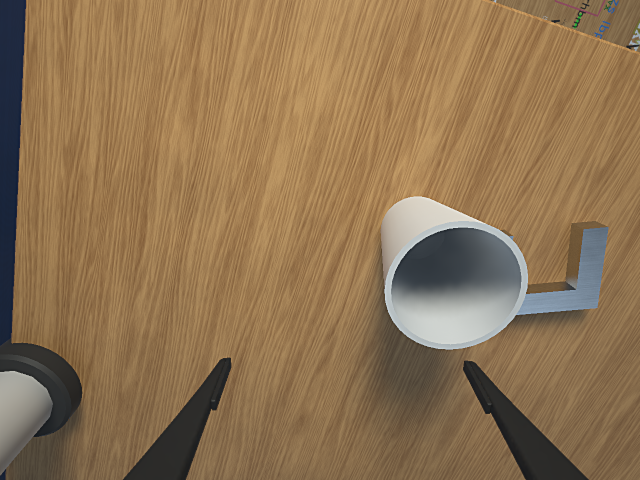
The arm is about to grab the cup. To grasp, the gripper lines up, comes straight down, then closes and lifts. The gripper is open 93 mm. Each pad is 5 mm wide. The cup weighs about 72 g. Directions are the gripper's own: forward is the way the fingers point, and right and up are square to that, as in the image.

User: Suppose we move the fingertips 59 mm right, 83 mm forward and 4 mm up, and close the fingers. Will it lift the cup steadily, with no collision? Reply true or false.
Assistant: true

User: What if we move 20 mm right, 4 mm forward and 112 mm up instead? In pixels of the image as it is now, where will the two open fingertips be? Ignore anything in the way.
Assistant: (273, 59) and (567, 61)

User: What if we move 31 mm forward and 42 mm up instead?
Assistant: (240, 239) and (452, 241)
